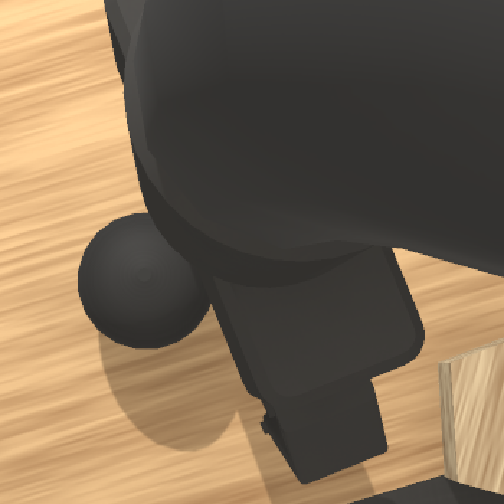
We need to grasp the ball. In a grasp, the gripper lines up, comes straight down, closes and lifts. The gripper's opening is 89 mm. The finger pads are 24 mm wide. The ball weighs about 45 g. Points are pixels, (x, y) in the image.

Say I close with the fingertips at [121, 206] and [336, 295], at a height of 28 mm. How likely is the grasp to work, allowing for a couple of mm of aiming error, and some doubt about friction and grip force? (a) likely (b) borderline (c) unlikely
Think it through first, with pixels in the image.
Way in: a finger hits the ball at [107, 230].
Answer: c
